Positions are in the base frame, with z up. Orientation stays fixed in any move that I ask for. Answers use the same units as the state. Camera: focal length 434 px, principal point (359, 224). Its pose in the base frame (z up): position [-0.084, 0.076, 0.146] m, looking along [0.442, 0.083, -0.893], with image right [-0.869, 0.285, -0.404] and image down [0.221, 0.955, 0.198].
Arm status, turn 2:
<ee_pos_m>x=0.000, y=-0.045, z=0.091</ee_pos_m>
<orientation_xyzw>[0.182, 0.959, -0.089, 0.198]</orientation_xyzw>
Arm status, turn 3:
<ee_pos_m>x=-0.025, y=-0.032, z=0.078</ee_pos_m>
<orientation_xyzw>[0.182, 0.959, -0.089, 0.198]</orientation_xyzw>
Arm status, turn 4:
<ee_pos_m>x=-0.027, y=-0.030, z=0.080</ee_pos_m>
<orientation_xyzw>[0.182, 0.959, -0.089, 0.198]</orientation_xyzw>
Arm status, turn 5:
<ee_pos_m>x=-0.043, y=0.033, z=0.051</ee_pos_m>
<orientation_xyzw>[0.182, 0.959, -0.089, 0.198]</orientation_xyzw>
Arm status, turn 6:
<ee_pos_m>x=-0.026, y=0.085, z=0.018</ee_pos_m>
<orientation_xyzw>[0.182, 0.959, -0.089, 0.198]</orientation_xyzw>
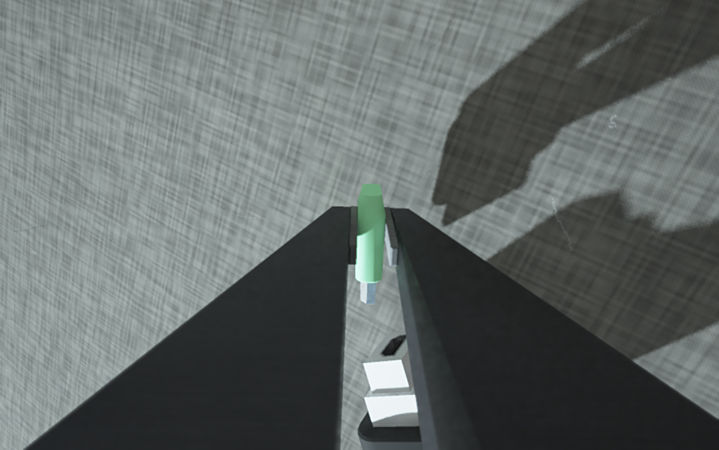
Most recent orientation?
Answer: [0.182, 0.959, -0.089, 0.198]
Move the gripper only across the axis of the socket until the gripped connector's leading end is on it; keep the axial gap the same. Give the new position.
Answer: x=-0.032, y=0.085, z=0.021
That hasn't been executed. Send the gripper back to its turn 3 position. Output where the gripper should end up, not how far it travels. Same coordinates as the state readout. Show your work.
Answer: Now at x=-0.026, y=0.085, z=0.018
Move by x=0.001, y=-0.117, z=0.060
x: -0.026 + 0.001 = -0.025
y: 0.085 - 0.117 = -0.032
z: 0.018 + 0.060 = 0.078
Final answer: x=-0.025, y=-0.032, z=0.078
